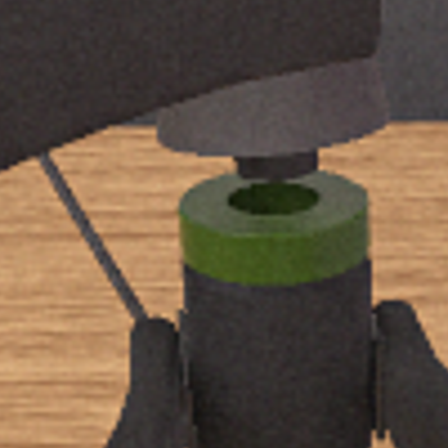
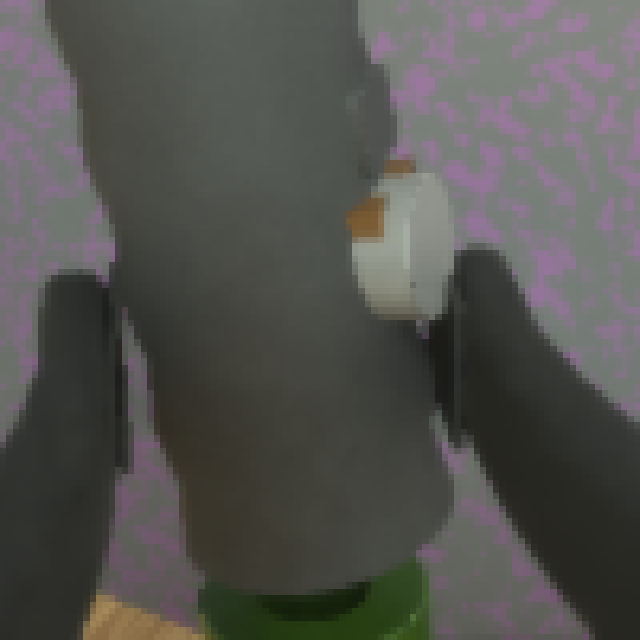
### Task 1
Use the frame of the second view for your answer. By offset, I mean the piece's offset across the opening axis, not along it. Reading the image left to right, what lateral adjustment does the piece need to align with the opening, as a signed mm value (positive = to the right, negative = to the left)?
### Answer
-1.9 mm

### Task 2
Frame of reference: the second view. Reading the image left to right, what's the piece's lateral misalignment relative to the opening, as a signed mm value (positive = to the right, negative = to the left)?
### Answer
+1.9 mm

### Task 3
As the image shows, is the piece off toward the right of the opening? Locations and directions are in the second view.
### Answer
Yes

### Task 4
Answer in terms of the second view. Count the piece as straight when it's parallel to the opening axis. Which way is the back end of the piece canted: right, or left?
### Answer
It's canted left.
